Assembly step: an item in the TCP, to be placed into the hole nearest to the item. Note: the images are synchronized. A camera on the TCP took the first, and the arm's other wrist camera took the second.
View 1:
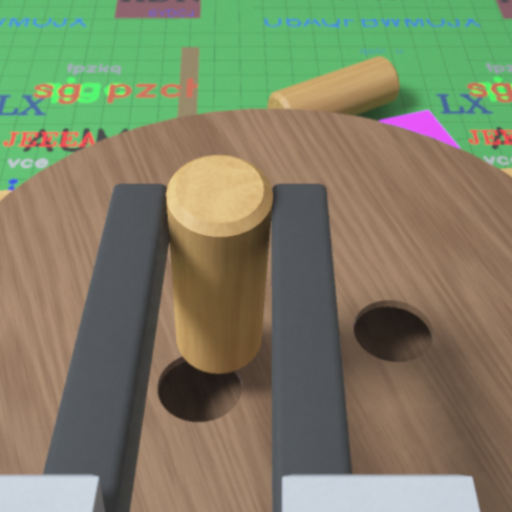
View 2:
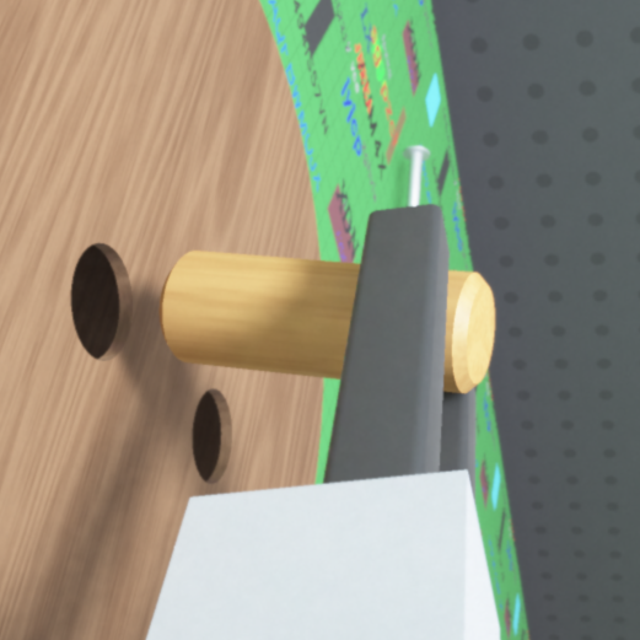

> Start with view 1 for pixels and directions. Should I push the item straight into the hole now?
No. Swing the item's tail end 8° away from the camera, pivoting on its tip. Shift the item 4.0 mm left and 3.6 mm toward the camera. Then push it straight in.
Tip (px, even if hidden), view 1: (219, 339)
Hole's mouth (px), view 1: (199, 386)
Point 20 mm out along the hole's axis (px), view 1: (196, 319)
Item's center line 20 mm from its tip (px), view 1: (219, 279)
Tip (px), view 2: (185, 306)
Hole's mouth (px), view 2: (103, 302)
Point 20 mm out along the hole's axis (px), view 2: (238, 298)
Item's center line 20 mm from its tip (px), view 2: (313, 318)
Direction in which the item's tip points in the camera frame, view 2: [-0.96, -0.09, 0.26]
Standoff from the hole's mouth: 9.6 mm
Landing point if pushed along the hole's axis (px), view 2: (122, 307)
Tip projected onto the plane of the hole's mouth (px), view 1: (220, 370)

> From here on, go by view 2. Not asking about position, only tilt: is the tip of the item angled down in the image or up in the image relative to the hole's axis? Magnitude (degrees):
Up, 6°

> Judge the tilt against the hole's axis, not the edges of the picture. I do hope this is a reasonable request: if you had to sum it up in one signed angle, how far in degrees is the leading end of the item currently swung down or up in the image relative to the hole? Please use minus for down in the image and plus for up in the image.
+6°

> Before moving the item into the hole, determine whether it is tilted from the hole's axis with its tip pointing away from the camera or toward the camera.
Away
